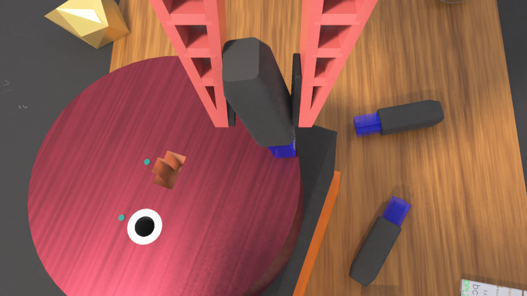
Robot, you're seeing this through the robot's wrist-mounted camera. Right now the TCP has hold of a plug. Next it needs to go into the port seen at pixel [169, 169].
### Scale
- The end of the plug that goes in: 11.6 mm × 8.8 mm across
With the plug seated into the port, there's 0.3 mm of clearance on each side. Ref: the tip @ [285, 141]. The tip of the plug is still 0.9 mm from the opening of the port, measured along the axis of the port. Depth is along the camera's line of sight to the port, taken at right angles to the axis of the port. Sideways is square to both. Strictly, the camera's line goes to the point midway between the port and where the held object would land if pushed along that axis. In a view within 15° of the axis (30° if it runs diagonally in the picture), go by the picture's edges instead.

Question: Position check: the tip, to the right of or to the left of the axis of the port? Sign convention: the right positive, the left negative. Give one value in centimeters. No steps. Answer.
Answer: 3.81

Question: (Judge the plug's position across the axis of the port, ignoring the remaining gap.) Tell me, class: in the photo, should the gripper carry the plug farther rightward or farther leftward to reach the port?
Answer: It should carry it farther leftward.

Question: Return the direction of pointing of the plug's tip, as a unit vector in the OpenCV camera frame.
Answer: [0.24, 0.35, 0.91]

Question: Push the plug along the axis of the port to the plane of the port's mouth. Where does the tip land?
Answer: [285, 142]

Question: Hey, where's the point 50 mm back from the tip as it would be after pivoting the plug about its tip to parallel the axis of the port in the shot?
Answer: [270, 71]

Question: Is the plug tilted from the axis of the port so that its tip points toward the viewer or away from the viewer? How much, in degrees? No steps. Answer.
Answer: Toward, 6°

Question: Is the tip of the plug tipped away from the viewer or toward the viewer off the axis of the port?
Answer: Toward

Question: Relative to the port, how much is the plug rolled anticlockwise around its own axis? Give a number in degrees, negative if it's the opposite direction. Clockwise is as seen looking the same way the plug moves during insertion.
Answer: 21

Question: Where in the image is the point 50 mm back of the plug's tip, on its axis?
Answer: [244, 66]
